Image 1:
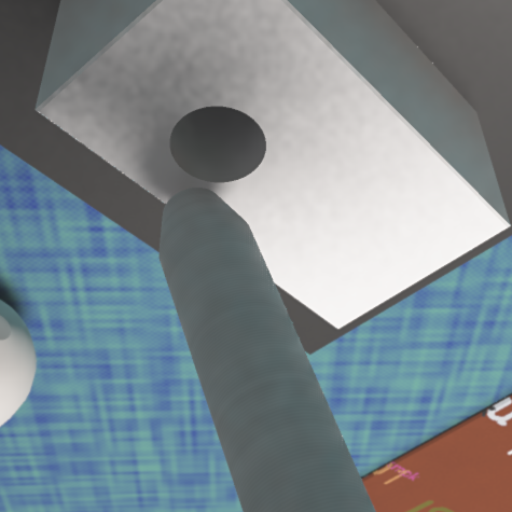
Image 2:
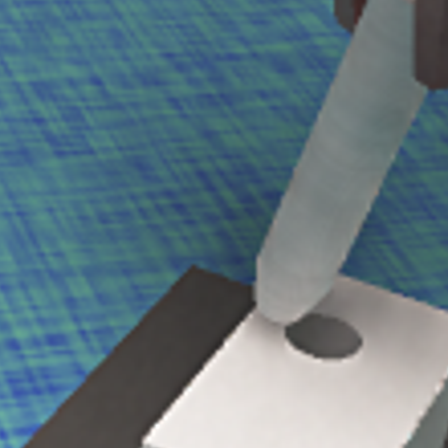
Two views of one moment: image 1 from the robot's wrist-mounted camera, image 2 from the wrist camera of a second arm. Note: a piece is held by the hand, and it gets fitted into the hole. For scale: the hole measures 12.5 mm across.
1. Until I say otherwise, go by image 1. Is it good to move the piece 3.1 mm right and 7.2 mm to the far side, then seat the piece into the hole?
Not yet. That move goes the wrong way. Swing the piece's rear end 15.3 deg left and 2.8 deg to the far side, pivoting on its leading end. Shift the piece 3.1 mm right and 7.2 mm to the near side. Then slide it straight in.
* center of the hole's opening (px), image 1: (218,145)
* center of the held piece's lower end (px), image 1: (192,211)
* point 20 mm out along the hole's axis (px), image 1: (216,254)
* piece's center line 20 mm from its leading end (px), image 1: (233,317)
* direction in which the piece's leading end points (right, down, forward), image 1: [-0.34, -0.69, 0.64]
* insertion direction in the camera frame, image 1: [-0.08, -0.74, 0.67]
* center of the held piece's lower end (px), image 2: (279,304)
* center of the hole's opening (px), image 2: (323,336)
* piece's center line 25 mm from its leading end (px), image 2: (330,192)
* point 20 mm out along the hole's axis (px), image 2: (347,229)
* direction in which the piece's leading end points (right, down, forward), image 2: [-0.18, 0.56, 0.81]
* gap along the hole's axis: 4.9 mm
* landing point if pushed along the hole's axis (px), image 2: (274,329)
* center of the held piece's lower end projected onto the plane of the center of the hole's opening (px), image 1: (193,187)
